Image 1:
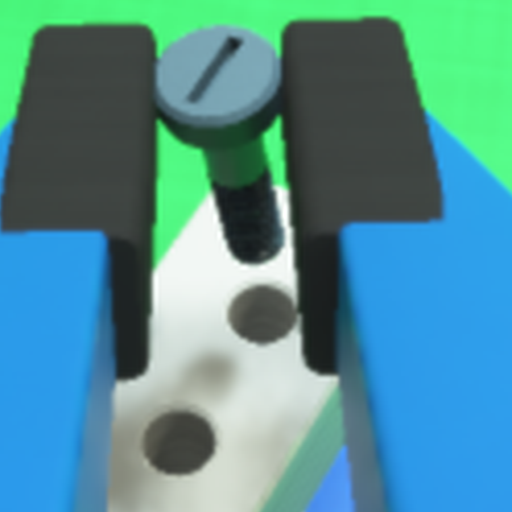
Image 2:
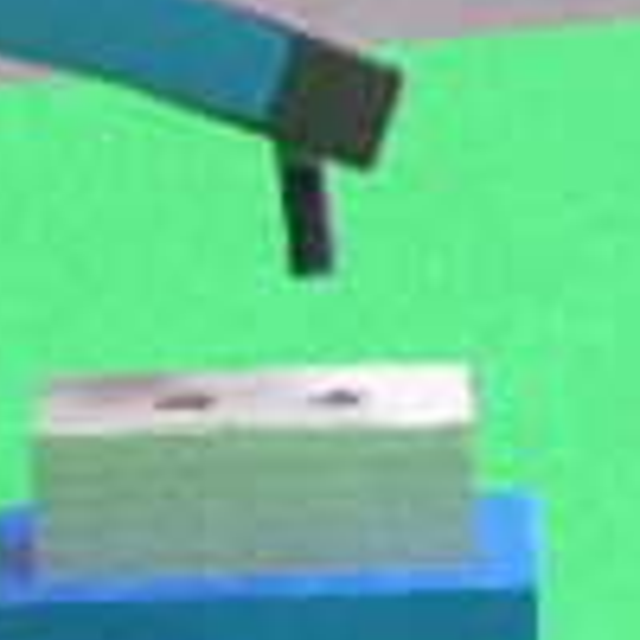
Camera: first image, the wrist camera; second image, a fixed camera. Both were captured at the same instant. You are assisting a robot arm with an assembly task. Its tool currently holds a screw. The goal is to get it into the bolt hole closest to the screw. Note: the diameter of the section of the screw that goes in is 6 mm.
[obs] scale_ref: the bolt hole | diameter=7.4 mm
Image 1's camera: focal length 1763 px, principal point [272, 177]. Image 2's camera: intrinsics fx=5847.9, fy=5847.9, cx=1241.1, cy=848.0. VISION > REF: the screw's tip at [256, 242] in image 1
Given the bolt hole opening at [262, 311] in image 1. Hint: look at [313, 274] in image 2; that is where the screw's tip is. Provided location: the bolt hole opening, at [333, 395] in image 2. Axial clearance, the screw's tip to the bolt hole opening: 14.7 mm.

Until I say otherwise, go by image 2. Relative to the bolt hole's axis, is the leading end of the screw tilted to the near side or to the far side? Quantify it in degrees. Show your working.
If it were straight, the screw would be seen about 75° from end-on
It's seen about 82° from end-on
Its upper end leans 82 - 75 = 7° to the far side, so its leading end points to the near side
Final answer: 7° to the near side
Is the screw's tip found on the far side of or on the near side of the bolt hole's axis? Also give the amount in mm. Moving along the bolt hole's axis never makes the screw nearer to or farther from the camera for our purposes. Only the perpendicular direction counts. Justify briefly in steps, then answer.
Image 2: leading end at [313, 274], bolt hole at [333, 395]
Image 1: leading end at [256, 242], bolt hole at [262, 311]
Let g be the gap along the axis, d the offset away from image 2's camera, and s the offset to the right in image 2
s ≈ -1.7 mm
In image 2 it looks 14.1 mm out along the axis: 0.96 g + 0.28 d = 14.1
In image 1 it looks -0.7 mm across the axis (right is positive): -0.89 d + 0.46 s = -0.7
Solving: g = 14.7 mm, d = -0.1 mm
Final answer: 0.1 mm to the near side
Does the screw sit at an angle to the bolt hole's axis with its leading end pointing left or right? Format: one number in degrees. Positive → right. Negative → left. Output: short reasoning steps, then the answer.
Leading end at [313, 274]
10 mm back along its center line: [303, 188]
If it were straight, that would be at [309, 190]
The difference has a component of 6.5 px left
At about 8.78 px/mm, that's 6.5 / 8.78 = 0.7 mm
Its upper end leans asin(0.7 / 10) = 4° that way, so its leading end points right
Final answer: 4
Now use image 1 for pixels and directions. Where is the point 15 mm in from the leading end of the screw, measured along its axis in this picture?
[233, 149]
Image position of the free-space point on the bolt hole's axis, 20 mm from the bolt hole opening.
[263, 197]
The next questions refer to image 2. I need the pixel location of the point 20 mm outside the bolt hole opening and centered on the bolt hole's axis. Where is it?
[326, 229]
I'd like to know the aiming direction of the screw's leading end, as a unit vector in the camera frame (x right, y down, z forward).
[0.08, 0.96, 0.26]
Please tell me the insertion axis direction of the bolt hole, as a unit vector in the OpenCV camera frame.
[-0.01, 0.94, 0.35]
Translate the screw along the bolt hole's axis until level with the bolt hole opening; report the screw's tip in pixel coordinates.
[319, 396]
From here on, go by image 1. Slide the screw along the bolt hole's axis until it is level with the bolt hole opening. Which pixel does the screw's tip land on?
[256, 323]
